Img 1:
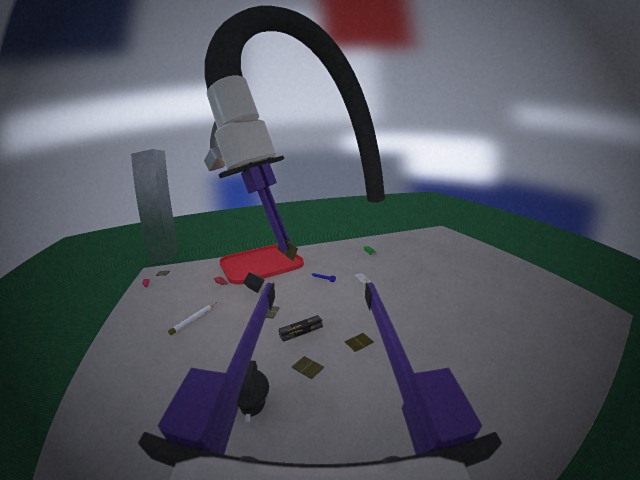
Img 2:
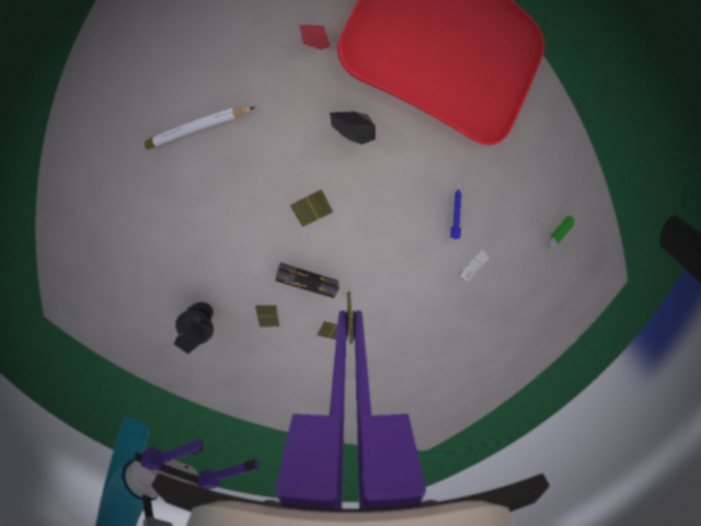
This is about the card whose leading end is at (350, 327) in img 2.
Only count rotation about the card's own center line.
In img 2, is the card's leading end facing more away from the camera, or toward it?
Away
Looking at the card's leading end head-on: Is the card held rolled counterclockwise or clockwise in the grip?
Clockwise
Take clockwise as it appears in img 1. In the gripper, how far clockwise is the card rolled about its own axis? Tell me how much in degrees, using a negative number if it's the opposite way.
+4
